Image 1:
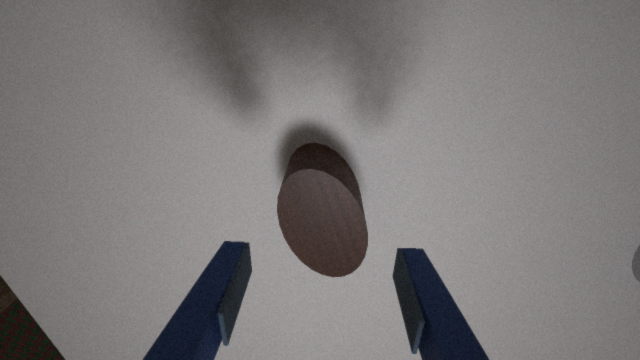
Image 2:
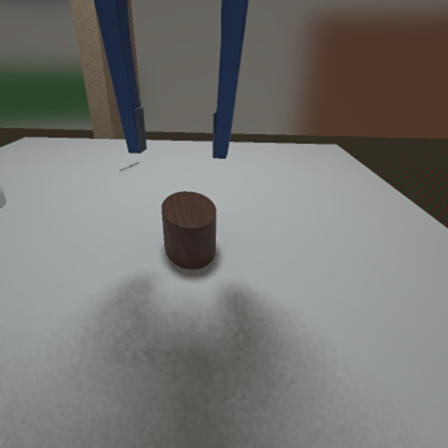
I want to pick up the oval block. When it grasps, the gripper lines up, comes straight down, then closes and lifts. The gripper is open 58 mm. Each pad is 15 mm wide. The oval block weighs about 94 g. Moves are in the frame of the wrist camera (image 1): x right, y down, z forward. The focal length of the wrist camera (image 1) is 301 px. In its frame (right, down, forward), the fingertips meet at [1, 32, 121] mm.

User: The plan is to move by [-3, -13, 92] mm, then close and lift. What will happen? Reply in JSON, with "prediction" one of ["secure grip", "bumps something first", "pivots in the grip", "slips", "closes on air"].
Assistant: {"prediction": "bumps something first"}

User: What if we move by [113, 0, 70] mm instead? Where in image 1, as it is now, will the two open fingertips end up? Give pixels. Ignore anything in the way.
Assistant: [452, 228] and [544, 231]

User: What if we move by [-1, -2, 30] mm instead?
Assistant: [263, 238] and [378, 242]

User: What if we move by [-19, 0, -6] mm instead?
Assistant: [197, 260] and [348, 266]
